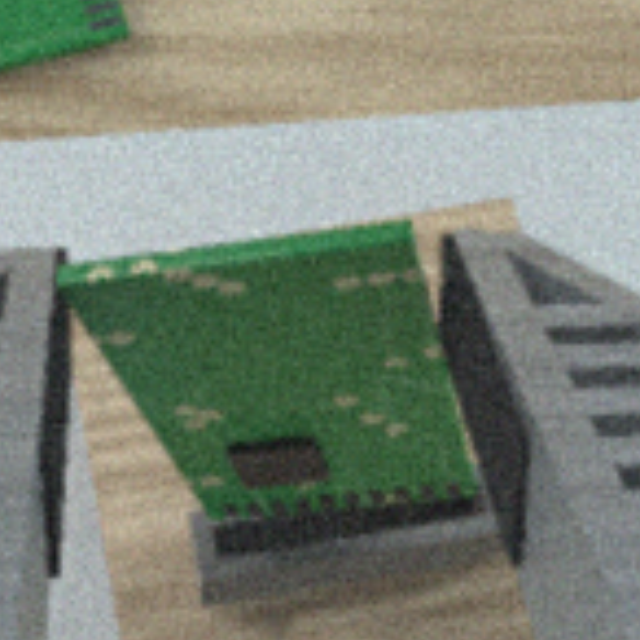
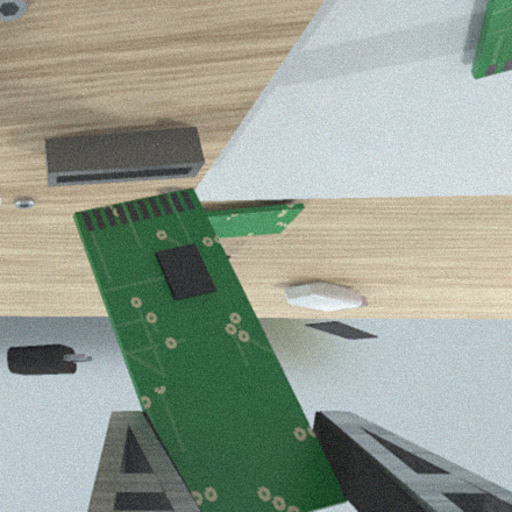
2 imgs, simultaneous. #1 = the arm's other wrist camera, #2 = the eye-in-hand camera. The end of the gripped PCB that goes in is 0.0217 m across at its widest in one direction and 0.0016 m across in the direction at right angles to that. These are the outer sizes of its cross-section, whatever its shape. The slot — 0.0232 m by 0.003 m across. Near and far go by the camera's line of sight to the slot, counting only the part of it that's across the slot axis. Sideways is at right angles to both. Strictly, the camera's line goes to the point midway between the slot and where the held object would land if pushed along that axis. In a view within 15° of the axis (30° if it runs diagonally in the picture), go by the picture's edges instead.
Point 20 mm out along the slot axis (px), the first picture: [369, 425]
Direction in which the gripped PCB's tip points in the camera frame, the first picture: [0.27, 0.41, 0.87]
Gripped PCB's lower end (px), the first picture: [341, 499]
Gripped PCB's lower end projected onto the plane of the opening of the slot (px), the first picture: [337, 522]
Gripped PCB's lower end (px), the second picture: [132, 201]
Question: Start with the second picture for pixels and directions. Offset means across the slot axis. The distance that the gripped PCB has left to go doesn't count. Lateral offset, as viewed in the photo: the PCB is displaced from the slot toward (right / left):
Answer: Right
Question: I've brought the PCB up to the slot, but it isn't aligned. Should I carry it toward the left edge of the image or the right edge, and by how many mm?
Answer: The left edge, 1.0 mm
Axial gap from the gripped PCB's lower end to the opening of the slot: 5.1 mm
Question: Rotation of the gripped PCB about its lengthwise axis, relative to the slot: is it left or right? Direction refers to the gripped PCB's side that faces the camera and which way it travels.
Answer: Right
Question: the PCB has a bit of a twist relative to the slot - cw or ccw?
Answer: cw
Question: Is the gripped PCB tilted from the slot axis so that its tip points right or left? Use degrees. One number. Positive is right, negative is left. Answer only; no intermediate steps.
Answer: -12
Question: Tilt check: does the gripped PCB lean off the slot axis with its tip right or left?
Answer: Left
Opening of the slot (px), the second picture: [122, 175]
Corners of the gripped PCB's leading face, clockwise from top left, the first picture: [210, 503], [475, 477], [477, 496], [211, 521]
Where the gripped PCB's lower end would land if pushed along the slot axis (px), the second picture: [128, 174]
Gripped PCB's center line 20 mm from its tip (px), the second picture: [180, 313]
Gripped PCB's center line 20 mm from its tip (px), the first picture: [303, 414]
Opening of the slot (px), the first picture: [349, 520]
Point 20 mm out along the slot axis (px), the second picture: [140, 286]
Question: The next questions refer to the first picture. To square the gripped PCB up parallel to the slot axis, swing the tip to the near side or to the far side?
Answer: Near side
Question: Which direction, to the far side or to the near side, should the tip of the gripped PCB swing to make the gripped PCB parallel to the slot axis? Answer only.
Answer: Near side
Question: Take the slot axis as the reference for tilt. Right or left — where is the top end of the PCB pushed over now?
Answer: It is pushed over to the left.
